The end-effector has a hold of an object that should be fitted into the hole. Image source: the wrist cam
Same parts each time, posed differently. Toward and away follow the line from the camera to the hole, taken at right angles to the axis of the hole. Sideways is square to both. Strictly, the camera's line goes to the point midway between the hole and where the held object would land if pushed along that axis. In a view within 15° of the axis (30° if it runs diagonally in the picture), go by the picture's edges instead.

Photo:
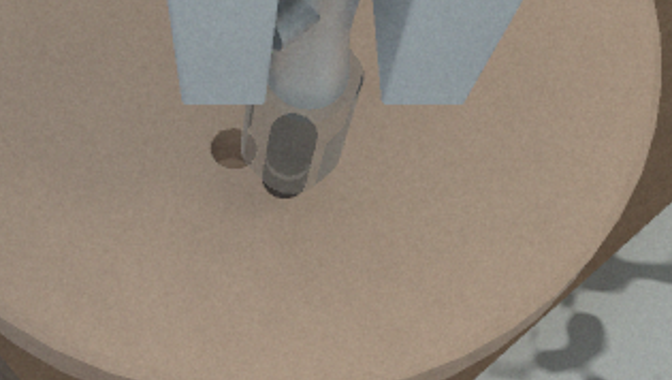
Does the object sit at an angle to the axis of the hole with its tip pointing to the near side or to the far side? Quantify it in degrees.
1° to the far side
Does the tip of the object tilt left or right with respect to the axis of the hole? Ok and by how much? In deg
1° left
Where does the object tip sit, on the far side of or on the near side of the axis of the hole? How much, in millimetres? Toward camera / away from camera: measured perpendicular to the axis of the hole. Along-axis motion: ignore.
4 mm to the near side
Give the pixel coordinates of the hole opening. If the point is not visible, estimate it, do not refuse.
(233, 147)

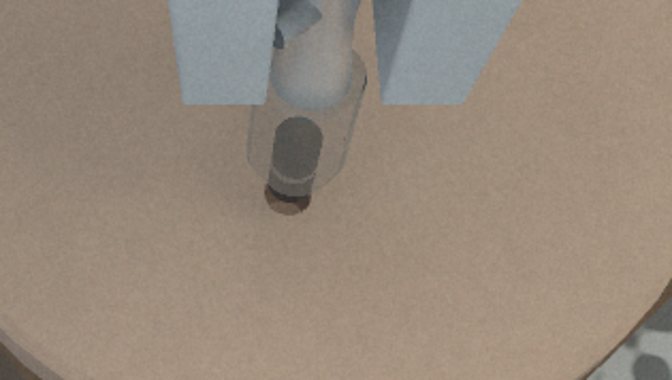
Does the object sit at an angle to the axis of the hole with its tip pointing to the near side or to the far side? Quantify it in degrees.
0°
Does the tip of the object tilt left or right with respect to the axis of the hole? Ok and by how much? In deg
0°
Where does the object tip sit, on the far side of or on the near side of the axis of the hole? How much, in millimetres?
0 mm
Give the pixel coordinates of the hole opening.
(288, 192)

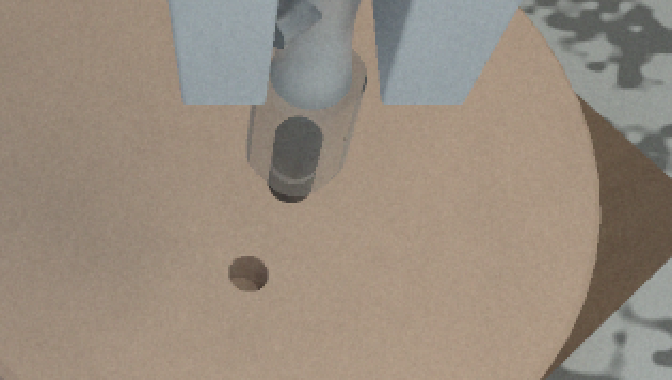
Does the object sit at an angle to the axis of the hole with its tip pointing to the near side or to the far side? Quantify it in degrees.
3° to the far side
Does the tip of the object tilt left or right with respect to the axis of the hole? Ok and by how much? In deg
5° right
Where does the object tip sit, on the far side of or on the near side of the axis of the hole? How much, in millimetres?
2 mm to the near side
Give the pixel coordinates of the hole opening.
(248, 273)

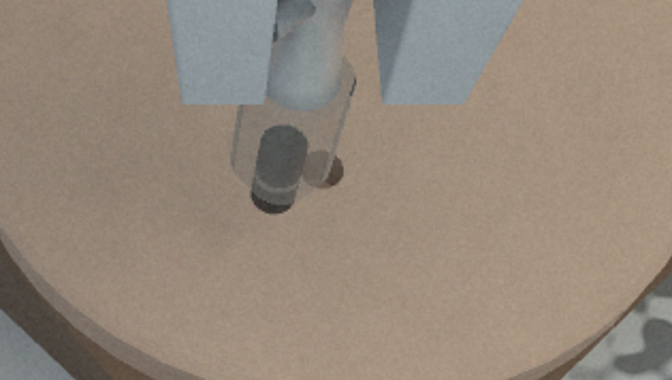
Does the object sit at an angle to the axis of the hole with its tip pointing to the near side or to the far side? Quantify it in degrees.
2° to the near side
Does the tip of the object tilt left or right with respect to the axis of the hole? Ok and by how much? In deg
2° left
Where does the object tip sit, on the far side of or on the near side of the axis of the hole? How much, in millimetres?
10 mm to the near side
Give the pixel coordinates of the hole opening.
(321, 168)

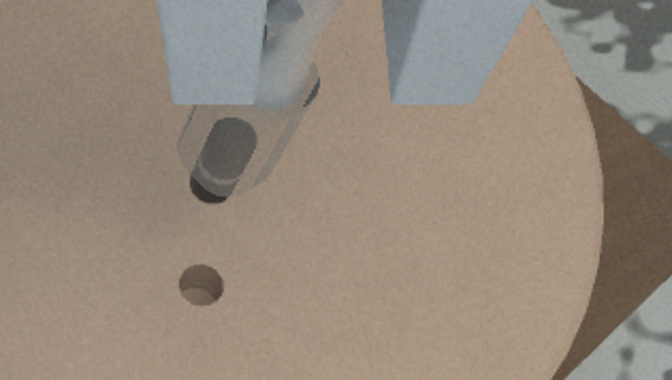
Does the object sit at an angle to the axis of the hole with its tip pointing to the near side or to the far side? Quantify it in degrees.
2° to the near side
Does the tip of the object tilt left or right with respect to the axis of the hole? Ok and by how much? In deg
7° left
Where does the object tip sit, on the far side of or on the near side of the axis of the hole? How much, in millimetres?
6 mm to the far side
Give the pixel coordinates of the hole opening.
(201, 284)

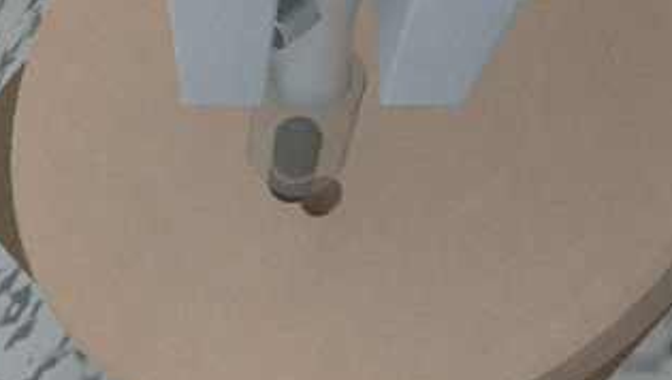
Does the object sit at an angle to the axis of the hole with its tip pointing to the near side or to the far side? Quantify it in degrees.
19° to the far side
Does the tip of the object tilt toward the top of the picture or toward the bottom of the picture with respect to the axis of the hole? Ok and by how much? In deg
22° down
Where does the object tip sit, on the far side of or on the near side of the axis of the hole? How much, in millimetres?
2 mm to the near side
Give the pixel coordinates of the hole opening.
(320, 195)

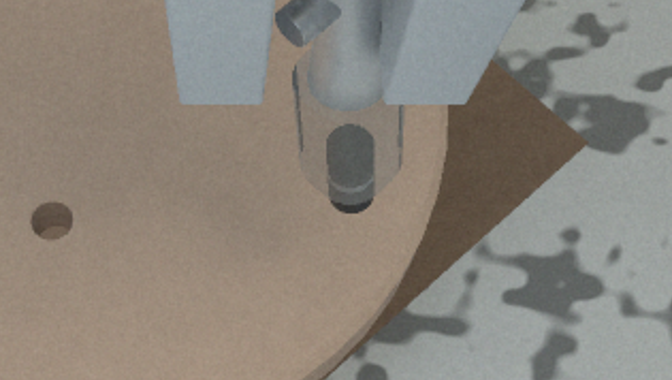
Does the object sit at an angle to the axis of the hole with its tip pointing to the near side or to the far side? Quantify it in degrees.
3° to the near side
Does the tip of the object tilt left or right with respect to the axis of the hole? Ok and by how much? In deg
8° right
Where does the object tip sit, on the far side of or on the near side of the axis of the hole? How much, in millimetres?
5 mm to the near side
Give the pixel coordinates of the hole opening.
(52, 219)

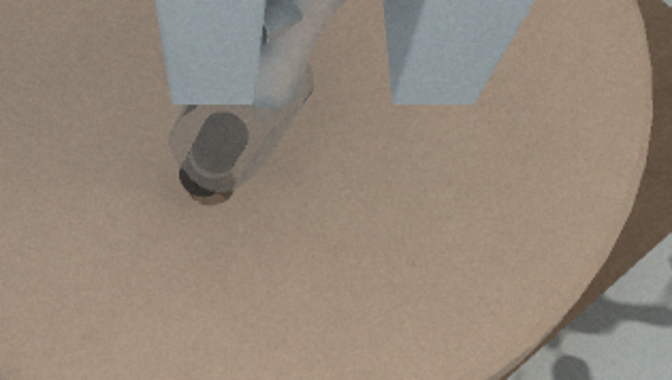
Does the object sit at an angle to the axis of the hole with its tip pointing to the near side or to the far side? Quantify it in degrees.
0°
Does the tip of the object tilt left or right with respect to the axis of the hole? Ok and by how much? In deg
13° left
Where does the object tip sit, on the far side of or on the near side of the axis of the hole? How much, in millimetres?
0 mm
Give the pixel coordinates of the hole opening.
(210, 183)
